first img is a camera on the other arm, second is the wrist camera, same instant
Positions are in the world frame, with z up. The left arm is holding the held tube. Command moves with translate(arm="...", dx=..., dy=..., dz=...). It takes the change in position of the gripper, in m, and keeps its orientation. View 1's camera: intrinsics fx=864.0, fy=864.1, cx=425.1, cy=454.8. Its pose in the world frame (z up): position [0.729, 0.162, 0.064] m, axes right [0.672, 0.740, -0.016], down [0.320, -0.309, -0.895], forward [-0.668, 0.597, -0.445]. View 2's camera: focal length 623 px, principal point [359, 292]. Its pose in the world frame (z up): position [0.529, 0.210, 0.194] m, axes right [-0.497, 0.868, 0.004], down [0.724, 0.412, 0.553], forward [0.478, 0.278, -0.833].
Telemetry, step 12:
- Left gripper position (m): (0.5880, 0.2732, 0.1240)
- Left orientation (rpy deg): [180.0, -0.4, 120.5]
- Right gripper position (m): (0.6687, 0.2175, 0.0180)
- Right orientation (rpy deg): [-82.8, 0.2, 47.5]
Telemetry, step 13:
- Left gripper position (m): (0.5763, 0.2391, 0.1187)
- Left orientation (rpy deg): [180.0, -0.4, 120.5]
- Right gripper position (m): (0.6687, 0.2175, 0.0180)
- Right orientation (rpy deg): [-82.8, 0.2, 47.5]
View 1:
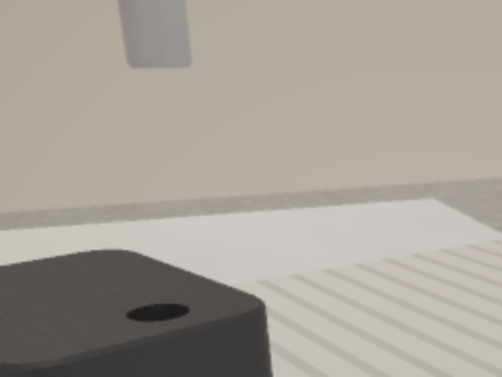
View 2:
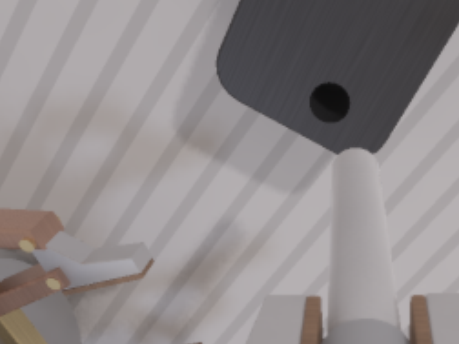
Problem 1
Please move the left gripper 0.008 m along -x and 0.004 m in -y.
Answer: translate(arm="left", dx=-0.0080, dy=-0.0040, dz=0.0000)
